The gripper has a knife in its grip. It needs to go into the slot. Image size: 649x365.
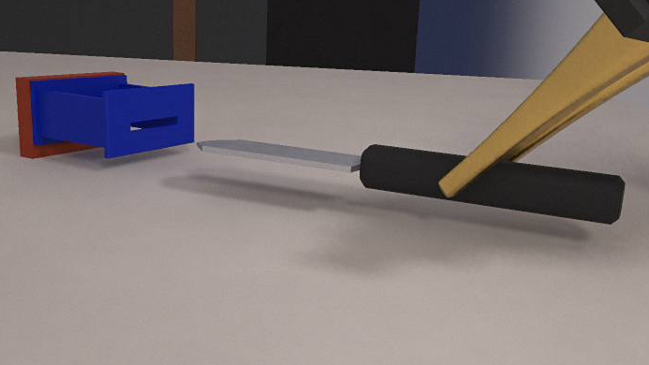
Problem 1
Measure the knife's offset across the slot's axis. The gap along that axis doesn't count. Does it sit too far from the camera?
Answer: No.
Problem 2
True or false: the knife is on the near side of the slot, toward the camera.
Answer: True
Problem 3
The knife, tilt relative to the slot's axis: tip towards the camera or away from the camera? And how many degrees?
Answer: Towards, 5°
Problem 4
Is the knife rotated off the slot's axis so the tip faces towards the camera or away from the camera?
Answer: Towards
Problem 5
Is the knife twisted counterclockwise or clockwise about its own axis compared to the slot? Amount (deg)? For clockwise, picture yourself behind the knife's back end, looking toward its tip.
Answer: Clockwise, 3°
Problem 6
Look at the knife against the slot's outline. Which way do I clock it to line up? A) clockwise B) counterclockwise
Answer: B
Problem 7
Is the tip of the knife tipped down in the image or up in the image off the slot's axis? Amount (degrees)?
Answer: Down, 1°
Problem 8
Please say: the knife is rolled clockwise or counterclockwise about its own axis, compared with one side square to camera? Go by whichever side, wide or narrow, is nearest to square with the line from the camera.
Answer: Counterclockwise
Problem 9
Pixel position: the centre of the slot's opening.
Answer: (154, 123)
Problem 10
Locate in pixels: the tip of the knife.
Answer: (203, 142)
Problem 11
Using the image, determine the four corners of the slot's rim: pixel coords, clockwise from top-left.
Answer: (130, 122), (177, 116), (177, 124), (130, 131)
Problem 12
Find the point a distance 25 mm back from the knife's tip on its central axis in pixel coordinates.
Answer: (263, 151)
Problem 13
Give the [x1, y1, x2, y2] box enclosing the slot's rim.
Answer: [130, 116, 177, 131]
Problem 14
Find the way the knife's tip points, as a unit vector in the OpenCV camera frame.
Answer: [-0.93, -0.15, 0.34]
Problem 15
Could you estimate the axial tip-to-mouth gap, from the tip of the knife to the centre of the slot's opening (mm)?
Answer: 39 mm
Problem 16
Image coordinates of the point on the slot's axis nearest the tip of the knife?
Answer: (232, 135)
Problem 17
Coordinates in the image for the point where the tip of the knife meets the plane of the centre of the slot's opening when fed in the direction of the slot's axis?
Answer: (123, 129)
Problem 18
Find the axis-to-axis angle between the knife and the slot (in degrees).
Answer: 5°
